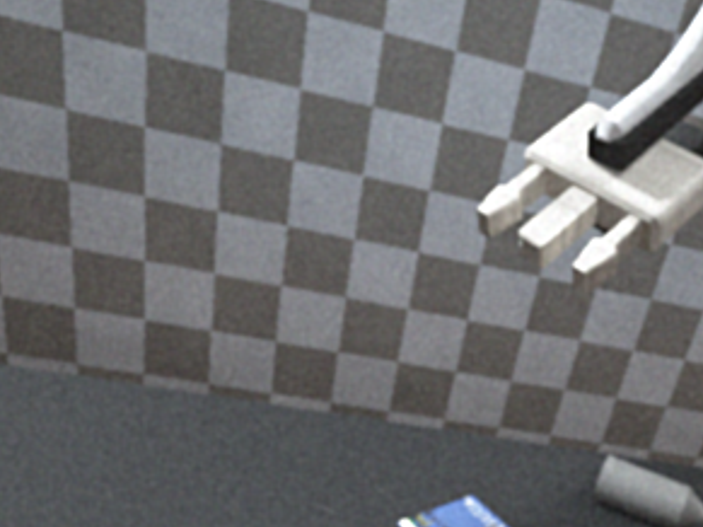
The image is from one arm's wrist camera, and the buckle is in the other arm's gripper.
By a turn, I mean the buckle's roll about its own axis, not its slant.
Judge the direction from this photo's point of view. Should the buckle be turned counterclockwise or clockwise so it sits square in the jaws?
Counterclockwise
